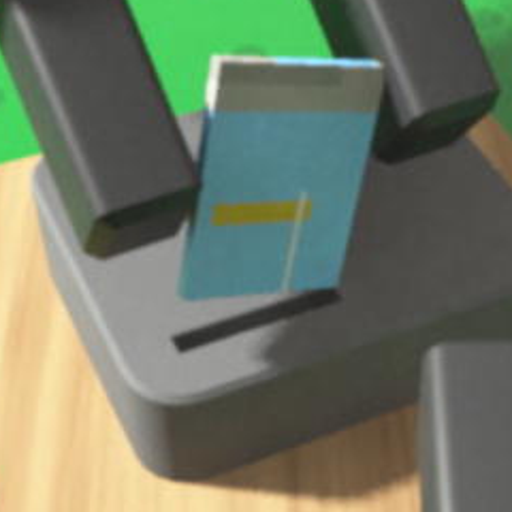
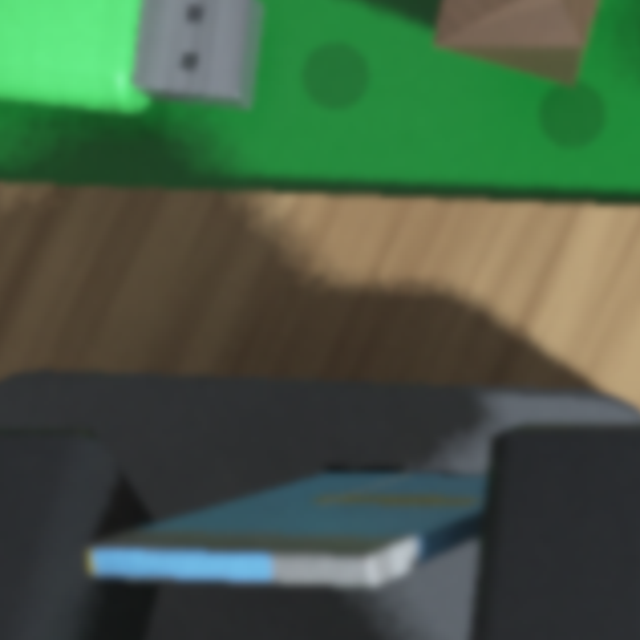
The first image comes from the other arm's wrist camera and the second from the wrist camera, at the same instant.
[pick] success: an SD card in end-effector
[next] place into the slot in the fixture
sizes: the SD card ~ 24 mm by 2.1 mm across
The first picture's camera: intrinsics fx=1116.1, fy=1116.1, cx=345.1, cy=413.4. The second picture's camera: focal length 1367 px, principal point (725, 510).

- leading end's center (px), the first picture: (259, 290)
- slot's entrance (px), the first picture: (259, 317)
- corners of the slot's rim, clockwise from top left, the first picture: (171, 336), (333, 284), (343, 299), (180, 352)
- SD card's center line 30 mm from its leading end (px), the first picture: (300, 77)
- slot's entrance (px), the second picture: (455, 487)
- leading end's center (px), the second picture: (443, 485)
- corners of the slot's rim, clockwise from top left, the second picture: (325, 466), (586, 476), (585, 509), (324, 499)
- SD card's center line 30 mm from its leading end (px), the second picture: (238, 559)
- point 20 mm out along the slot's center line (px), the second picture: (406, 480)
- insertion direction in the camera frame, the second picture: [0.00, 0.01, 1.00]
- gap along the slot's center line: 0.54 cm
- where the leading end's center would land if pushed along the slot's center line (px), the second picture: (454, 487)
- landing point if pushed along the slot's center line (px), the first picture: (259, 317)

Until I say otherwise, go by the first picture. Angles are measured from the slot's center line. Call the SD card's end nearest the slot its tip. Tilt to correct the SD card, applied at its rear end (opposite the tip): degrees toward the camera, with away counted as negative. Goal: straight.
19°

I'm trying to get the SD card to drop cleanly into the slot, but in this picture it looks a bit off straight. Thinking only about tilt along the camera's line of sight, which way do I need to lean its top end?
Toward the camera

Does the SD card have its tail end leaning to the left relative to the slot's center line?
no

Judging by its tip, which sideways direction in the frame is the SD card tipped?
Left

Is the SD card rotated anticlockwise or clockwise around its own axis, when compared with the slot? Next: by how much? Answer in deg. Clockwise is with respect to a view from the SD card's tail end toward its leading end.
anticlockwise, 3°

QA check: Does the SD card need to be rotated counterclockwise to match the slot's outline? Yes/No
No

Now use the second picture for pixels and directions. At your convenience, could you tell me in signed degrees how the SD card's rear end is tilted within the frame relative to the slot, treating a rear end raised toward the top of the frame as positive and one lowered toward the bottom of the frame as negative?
-12°
